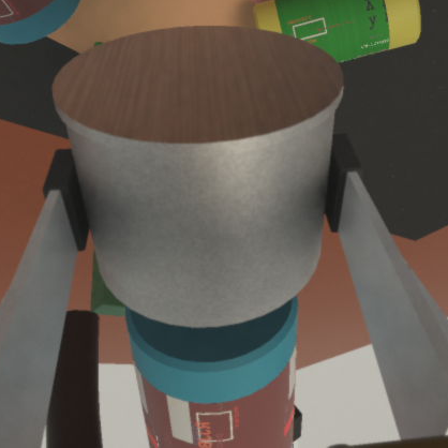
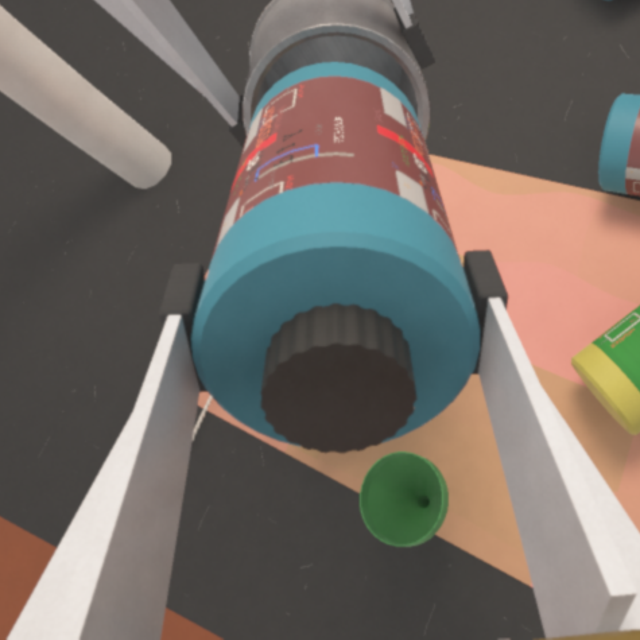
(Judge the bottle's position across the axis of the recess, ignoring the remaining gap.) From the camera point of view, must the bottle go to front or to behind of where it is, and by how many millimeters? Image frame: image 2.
To behind, 1 mm

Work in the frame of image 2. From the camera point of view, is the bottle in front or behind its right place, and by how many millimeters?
In front, 1 mm

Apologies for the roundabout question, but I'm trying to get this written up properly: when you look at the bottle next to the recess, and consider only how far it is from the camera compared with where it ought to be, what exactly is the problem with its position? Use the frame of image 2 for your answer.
It's too close to the camera

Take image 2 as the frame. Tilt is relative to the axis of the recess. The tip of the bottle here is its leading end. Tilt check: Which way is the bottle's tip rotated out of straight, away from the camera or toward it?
The tip is rotated 4° away from the camera.

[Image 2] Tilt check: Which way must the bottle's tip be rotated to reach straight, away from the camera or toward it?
The tip must be rotated 4° toward the camera.

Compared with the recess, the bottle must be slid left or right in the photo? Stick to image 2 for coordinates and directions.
Right

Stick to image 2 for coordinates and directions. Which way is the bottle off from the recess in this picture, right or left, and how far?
Left, 1 mm

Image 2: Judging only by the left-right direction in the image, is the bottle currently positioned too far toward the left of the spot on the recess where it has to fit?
Yes
